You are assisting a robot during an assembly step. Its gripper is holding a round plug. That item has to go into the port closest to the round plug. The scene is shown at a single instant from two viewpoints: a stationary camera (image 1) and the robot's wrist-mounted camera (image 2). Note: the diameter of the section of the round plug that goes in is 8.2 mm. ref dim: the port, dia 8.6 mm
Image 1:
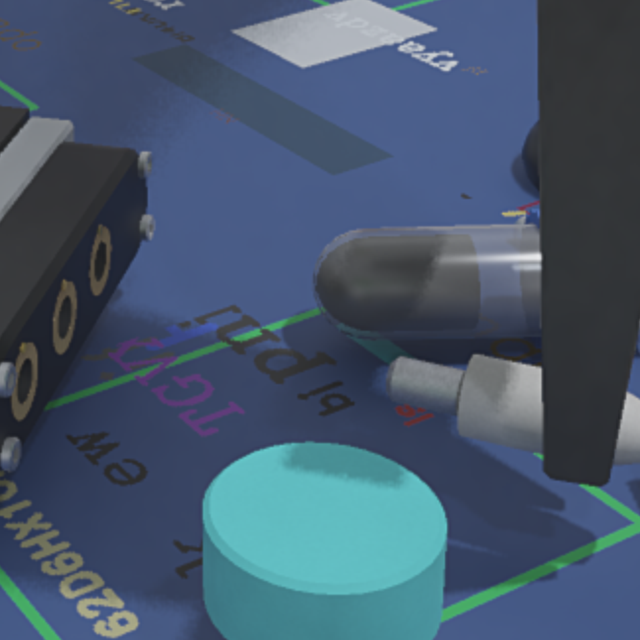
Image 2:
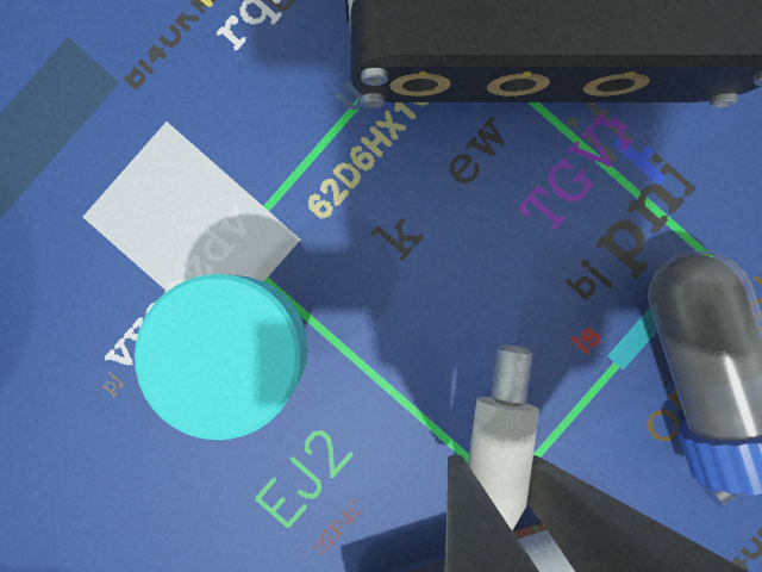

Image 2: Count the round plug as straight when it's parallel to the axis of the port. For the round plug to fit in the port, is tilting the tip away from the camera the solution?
No
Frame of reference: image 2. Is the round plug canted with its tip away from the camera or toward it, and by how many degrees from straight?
Tip away from the camera, 3°
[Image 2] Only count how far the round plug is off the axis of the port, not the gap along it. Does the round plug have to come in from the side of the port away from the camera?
Yes
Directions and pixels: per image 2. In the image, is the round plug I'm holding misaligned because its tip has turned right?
Yes
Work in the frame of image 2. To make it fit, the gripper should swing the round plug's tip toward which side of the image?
Left
